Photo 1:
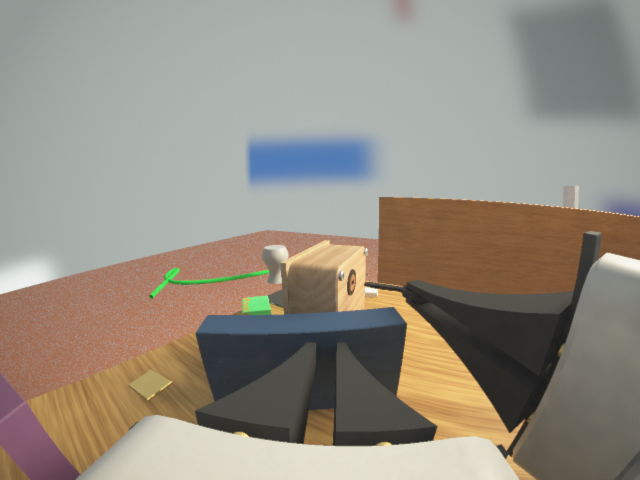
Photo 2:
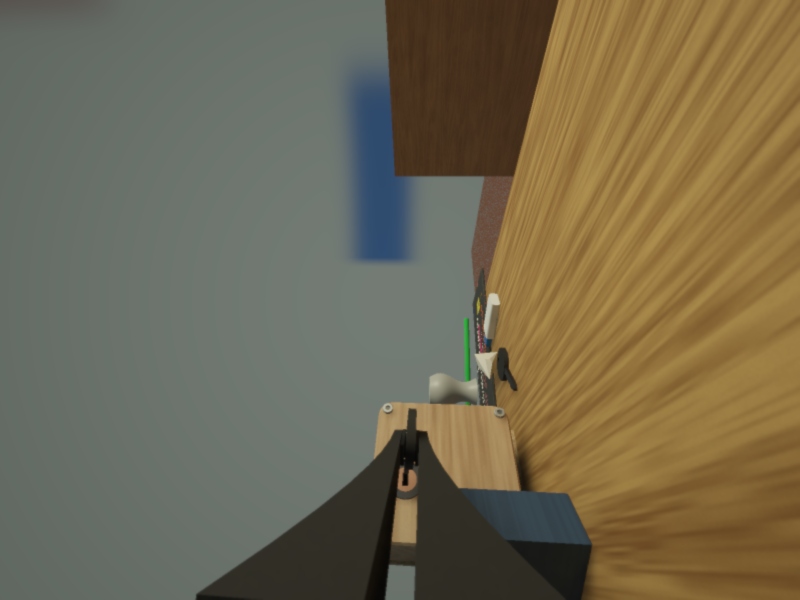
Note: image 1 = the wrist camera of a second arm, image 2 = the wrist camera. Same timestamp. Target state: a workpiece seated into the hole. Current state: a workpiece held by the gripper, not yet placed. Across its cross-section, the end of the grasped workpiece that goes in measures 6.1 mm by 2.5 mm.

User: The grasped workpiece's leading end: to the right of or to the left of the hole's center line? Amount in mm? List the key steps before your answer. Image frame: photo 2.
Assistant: Tip at (405, 472), hole at (405, 479)
Gap along the axis ≈ 8.7 mm
Pushed straight in, it lands at (406, 478)
Its miss has a component of 0.9 px right
Scale that way ≈ 1.87 px/mm
Offset = 0.9 / 1.87 = 0.5 mm
Answer: 0.5 mm right
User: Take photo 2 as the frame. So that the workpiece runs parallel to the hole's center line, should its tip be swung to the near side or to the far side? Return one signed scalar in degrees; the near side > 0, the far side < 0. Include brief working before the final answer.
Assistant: If it were straight, the workpiece would be seen about 20° from end-on
It's seen about 20° from end-on
Its back end leans 20 - 20 = 0°
Answer: 0
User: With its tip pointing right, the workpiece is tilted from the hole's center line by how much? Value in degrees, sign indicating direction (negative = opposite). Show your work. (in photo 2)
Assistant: Tip at (405, 472)
50 mm back along its center line: (412, 427)
If it were straight, that would be at (404, 426)
The difference has a component of 7.9 px right
At about 2.37 px/mm, that's 7.9 / 2.37 = 3.3 mm
Its back end leans asin(3.3 / 50) = 4° that way, so its tip points left
Answer: -4
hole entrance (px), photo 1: (352, 282)
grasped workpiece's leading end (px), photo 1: (364, 284)
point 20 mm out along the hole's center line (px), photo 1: (379, 285)
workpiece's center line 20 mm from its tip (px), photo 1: (392, 288)
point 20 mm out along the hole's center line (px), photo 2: (404, 464)
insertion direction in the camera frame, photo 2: [0.03, 0.72, 0.69]
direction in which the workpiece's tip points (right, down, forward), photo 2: [-0.04, 0.71, 0.70]
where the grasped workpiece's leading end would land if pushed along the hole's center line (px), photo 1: (352, 282)
